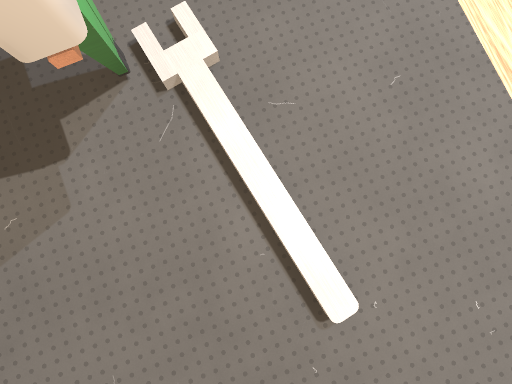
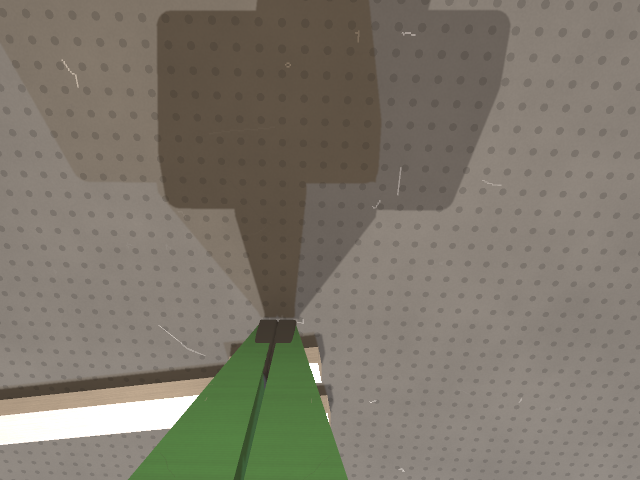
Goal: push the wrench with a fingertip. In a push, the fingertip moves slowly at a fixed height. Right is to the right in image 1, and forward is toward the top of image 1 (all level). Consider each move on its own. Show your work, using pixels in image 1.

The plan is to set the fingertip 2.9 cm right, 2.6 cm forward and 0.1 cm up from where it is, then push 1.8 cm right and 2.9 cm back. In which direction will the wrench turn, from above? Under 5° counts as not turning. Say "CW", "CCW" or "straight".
Center of mass: (237, 143)
Path: (165, 29) to (190, 69)
Looking along the push, its line passes 0.1 cm right of the center of mass.
That leaves almost no lever to turn it.
Answer: straight

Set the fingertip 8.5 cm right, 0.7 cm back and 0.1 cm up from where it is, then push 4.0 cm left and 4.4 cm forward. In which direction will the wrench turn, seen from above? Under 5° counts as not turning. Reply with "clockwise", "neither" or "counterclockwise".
Center of mass: (237, 143)
Path: (245, 73) to (188, 14)
Looking along the push, its line passes 3.6 cm right of the center of mass.
The fingertip meets that side 64° from head-on, so it slides along it, and the force ends up near the center of mass.
Answer: neither
